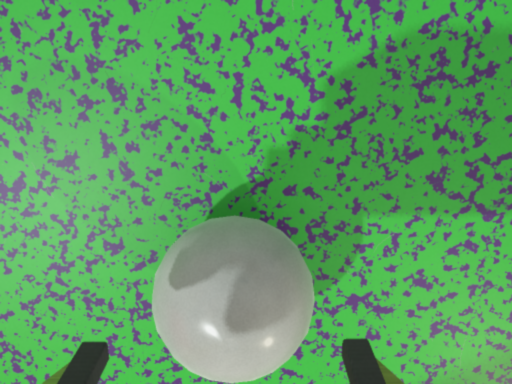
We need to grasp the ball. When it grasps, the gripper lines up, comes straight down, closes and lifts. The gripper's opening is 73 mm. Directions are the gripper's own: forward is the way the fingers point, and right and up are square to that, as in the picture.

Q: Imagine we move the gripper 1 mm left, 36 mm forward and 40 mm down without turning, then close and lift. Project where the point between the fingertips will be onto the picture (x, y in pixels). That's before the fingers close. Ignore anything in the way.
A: (232, 374)

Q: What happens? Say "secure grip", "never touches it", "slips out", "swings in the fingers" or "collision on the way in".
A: slips out

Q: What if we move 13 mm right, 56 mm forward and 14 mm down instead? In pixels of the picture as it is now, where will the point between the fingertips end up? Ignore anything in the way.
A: (264, 296)

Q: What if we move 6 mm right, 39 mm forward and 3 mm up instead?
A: (246, 278)

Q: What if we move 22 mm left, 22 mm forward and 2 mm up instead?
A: (168, 305)

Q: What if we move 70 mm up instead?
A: (217, 125)
